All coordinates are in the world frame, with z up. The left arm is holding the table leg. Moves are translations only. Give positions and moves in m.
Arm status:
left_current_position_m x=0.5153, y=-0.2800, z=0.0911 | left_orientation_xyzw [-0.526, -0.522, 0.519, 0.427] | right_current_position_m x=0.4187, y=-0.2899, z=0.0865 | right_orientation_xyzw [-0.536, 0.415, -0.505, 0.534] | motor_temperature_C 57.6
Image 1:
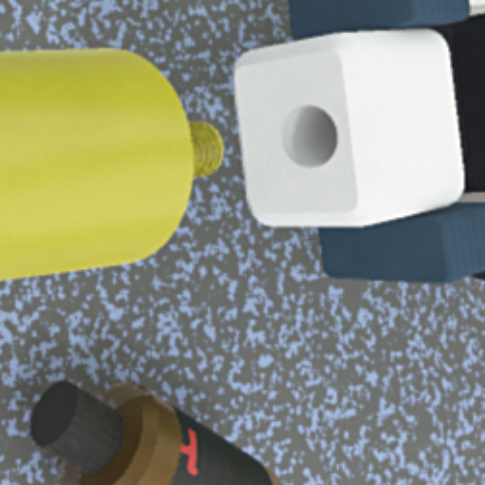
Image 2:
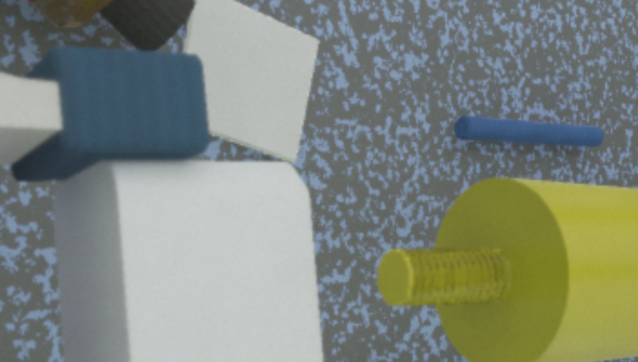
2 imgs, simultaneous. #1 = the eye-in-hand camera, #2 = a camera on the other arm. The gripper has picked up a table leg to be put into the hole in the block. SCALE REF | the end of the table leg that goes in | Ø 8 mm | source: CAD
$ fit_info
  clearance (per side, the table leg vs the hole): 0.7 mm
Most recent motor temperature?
57.6 C

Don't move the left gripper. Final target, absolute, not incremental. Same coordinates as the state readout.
x=0.5153, y=-0.2800, z=0.0911
